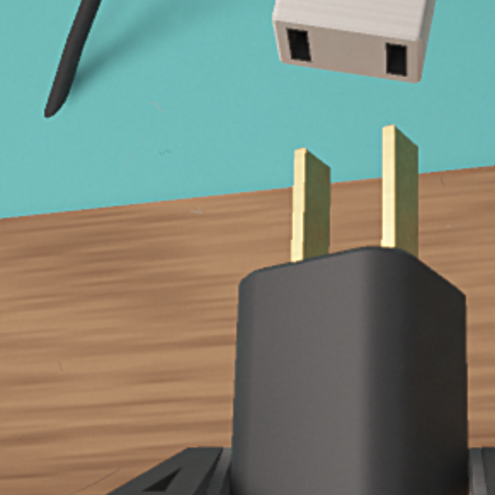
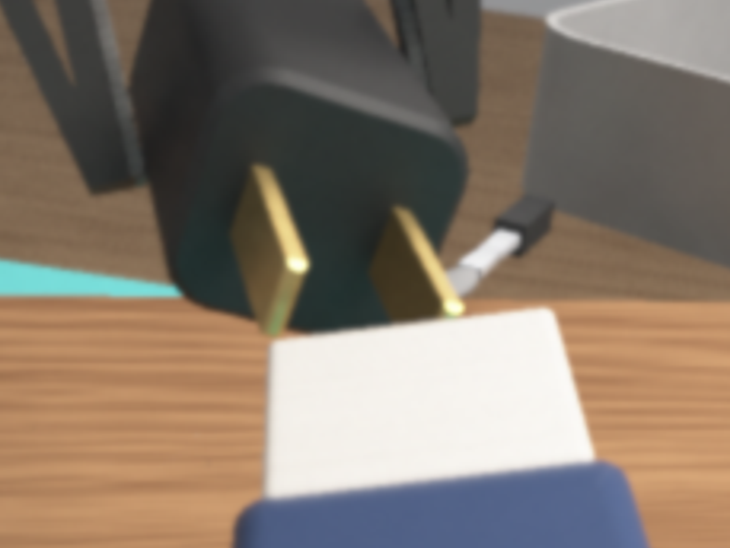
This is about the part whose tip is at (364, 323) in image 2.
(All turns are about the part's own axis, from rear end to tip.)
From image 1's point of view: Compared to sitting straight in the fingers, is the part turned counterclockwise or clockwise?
Counterclockwise

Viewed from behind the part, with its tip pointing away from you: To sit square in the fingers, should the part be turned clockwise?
Yes

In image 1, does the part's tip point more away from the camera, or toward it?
Away

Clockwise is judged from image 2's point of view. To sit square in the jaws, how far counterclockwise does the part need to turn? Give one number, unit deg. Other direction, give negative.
28
